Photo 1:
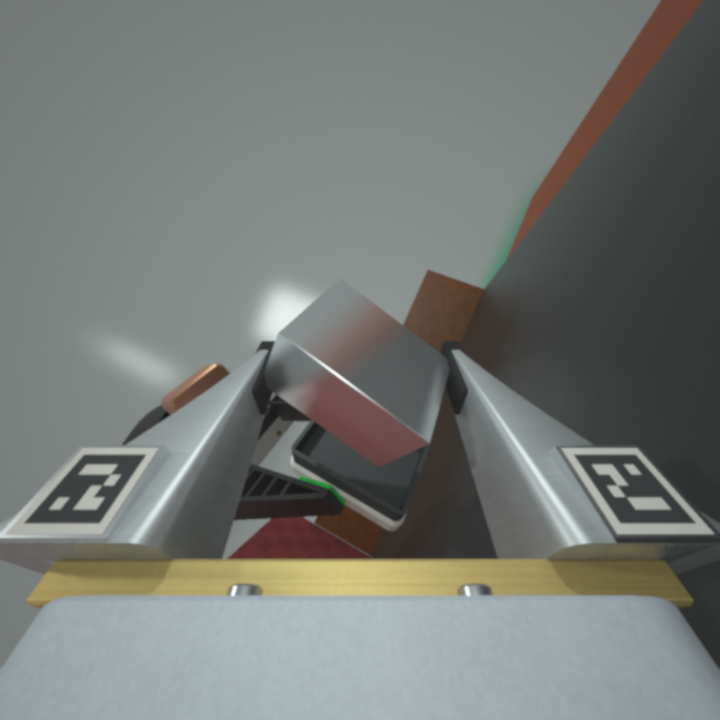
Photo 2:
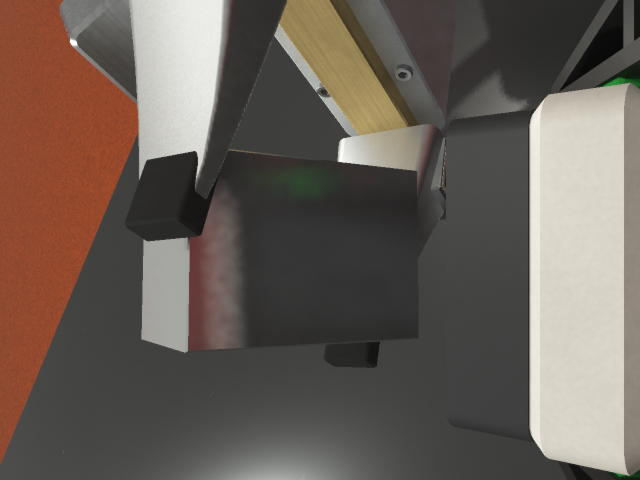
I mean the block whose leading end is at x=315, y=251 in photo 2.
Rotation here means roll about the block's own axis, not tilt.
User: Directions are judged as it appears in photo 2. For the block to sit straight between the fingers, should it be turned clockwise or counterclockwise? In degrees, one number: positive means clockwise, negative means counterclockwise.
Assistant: 27
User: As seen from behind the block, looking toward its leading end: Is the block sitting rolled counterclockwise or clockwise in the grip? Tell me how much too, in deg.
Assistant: Clockwise, 27°
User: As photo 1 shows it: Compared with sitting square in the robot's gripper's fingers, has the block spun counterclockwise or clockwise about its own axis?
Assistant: Clockwise
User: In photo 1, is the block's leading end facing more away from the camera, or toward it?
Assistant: Away
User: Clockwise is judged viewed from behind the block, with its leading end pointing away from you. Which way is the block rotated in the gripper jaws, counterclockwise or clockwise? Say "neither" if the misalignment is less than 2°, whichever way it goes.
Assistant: Clockwise
